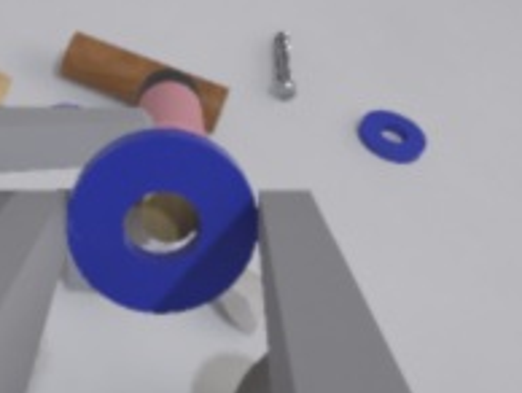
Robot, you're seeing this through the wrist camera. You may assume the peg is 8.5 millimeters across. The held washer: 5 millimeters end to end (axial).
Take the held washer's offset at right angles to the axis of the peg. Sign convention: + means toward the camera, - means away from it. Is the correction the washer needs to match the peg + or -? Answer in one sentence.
The correction is -.
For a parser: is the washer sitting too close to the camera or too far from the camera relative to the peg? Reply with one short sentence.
It is too close to the camera.
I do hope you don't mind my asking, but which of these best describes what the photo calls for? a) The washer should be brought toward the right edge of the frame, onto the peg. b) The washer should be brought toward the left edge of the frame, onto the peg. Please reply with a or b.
a
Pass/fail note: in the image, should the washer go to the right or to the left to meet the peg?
To the right
